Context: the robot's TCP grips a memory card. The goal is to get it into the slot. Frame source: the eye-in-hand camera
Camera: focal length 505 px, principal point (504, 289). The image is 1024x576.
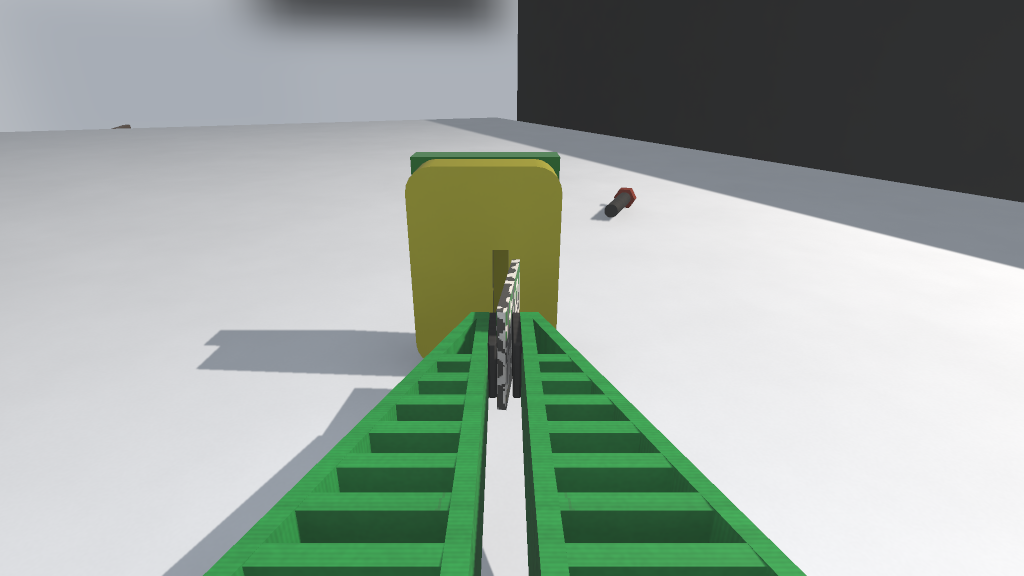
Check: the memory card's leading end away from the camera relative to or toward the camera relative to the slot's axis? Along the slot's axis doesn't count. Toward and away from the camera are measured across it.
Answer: Toward
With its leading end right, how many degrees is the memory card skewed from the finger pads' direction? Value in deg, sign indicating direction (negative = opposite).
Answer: 6.6
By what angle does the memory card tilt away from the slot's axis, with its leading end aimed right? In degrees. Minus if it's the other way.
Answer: 6.6
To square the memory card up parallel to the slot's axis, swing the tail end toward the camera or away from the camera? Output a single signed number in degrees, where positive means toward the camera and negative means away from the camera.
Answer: 0.1
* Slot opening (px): (500, 293)
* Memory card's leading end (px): (515, 301)
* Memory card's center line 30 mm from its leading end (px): (502, 358)
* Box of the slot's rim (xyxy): [492, 249, 508, 334]
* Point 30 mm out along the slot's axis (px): (499, 344)
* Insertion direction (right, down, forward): [0.00, -0.38, 0.92]
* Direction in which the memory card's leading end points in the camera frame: [0.11, -0.38, 0.92]
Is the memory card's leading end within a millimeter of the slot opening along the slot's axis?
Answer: No
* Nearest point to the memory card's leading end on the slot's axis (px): (500, 306)
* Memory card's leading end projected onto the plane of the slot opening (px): (515, 289)
